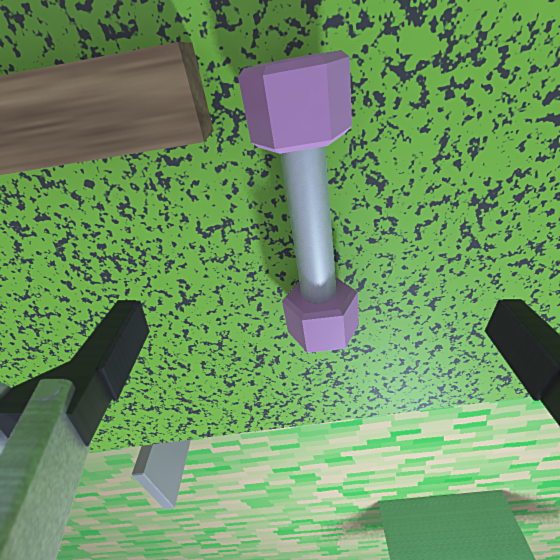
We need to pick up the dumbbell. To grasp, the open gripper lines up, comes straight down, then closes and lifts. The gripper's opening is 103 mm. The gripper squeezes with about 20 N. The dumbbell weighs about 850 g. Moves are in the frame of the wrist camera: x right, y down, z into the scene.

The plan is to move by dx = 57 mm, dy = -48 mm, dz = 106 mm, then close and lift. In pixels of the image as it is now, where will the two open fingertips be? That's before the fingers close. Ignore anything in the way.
(306, 218) and (475, 217)

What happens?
A finger hits the dumbbell on the way in.

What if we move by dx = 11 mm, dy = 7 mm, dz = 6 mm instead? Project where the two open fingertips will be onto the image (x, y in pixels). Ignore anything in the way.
(187, 336) and (513, 336)

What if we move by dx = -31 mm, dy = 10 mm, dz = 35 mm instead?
(103, 332) and (359, 331)

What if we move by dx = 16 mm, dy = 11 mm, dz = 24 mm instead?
(213, 338) and (493, 338)

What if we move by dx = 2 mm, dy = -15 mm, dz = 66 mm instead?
(202, 271) and (411, 270)
